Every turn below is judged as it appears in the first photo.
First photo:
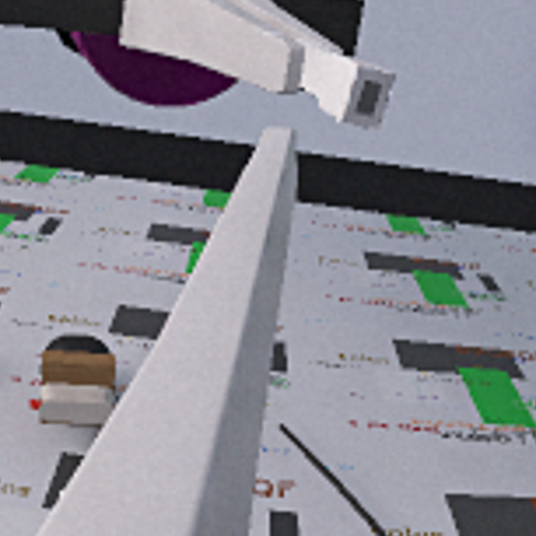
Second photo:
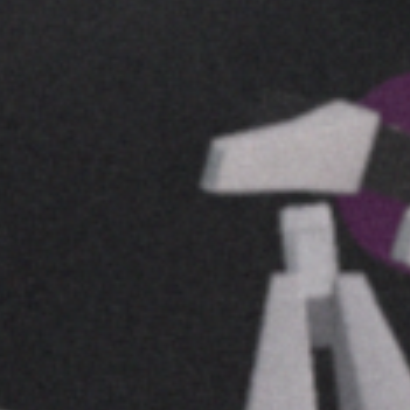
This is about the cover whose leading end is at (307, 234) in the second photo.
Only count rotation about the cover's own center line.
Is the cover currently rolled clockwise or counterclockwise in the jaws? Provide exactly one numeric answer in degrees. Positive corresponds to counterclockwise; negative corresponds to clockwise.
-7
